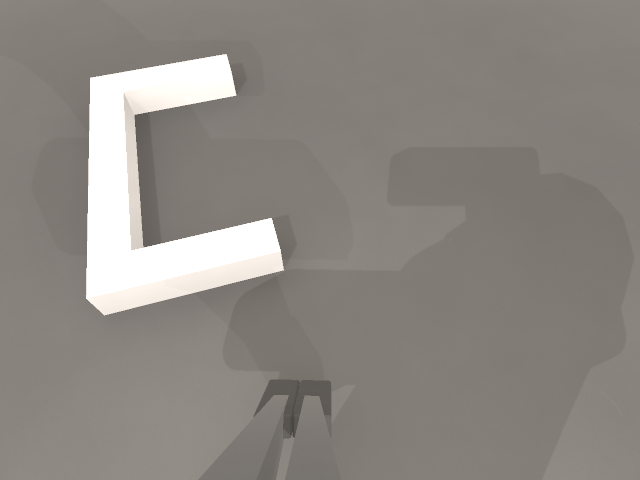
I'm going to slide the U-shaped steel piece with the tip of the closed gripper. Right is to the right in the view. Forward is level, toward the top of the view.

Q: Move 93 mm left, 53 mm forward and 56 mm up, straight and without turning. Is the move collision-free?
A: Yes.

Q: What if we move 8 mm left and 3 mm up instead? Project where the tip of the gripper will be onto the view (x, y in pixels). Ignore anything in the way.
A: [277, 387]

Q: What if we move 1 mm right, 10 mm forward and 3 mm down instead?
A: [302, 364]

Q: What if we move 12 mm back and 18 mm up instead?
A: [296, 414]

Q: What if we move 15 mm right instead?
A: [341, 389]
